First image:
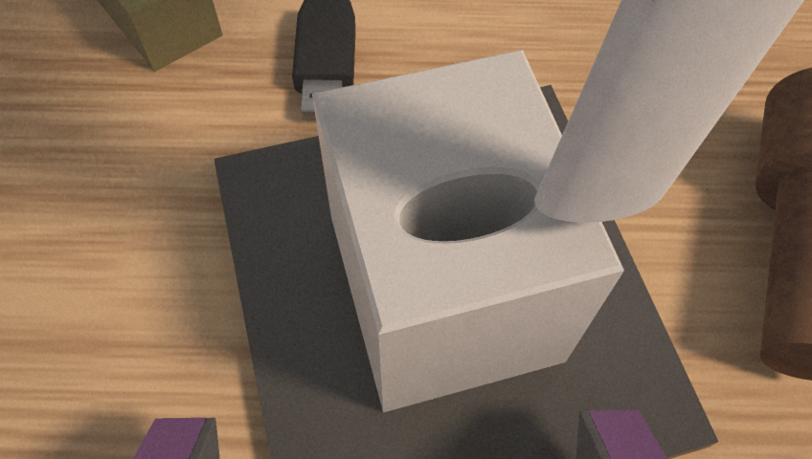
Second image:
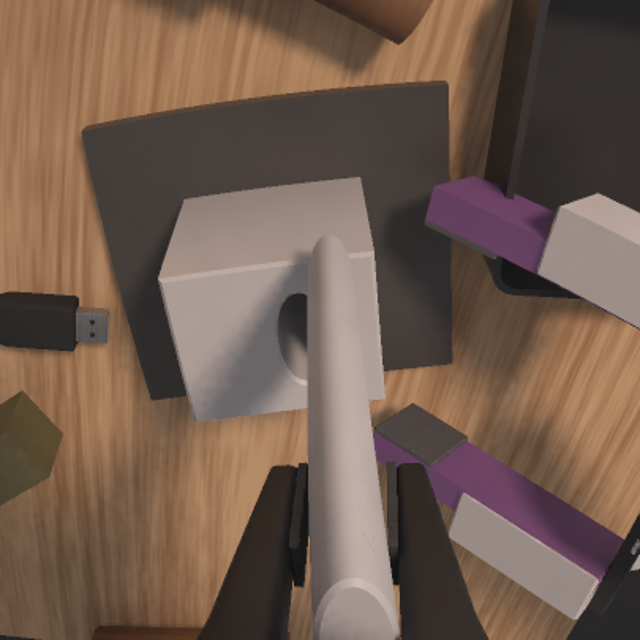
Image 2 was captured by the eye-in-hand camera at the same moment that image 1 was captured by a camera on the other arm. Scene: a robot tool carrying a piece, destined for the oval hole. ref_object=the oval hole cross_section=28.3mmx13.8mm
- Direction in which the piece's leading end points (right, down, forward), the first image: [-0.09, 0.50, 0.86]
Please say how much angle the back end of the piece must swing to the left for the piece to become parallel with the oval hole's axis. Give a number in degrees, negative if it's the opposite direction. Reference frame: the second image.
-1
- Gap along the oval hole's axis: 9 mm
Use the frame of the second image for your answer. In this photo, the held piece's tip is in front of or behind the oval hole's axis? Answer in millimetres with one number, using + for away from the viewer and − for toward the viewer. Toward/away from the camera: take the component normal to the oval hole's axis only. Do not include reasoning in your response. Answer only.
-22
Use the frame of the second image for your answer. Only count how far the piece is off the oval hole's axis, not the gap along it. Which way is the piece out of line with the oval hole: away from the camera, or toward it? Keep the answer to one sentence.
It is out of line toward the camera.
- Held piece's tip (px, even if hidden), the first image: (599, 196)
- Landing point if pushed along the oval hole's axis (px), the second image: (329, 266)
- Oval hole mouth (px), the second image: (303, 340)
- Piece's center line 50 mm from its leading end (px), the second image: (336, 387)
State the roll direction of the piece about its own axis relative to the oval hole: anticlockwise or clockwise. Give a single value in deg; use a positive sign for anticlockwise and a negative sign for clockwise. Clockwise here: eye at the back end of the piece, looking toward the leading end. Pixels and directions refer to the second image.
-3
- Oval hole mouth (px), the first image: (469, 204)
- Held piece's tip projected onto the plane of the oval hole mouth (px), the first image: (589, 219)
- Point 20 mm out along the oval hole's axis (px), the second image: (304, 383)
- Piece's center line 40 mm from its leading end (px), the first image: (689, 40)
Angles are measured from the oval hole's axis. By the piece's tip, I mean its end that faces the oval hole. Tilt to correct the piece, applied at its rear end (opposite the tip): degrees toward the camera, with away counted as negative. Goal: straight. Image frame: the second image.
-4°
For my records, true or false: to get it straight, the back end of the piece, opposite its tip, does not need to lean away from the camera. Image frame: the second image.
False
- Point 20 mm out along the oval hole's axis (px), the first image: (479, 145)
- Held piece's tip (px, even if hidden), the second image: (330, 281)
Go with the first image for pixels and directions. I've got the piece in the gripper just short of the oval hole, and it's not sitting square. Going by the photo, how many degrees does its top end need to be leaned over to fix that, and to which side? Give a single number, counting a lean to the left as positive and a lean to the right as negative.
3°
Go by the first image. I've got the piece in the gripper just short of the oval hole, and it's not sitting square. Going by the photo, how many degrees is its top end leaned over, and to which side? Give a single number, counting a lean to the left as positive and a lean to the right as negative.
-3°
